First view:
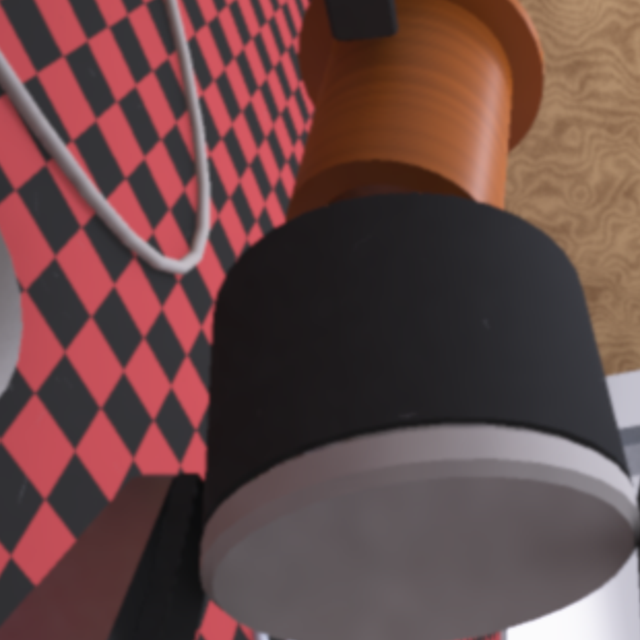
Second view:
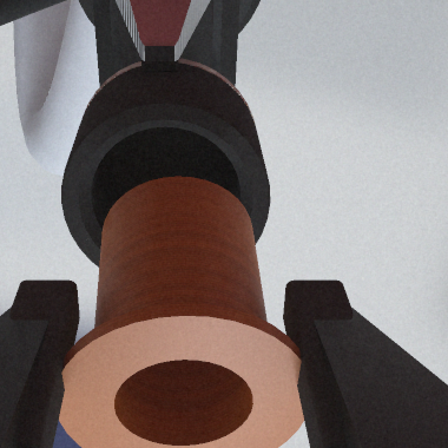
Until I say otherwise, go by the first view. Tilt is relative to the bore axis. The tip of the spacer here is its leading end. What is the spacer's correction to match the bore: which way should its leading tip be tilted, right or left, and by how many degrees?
Right, 11 degrees
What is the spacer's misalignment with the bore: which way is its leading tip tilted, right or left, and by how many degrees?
Left, 11 degrees
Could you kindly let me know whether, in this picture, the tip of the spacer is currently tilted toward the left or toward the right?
The tip is tilted toward the left.
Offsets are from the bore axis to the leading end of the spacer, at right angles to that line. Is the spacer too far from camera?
Yes
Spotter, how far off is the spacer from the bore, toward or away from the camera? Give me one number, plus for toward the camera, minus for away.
-2 mm
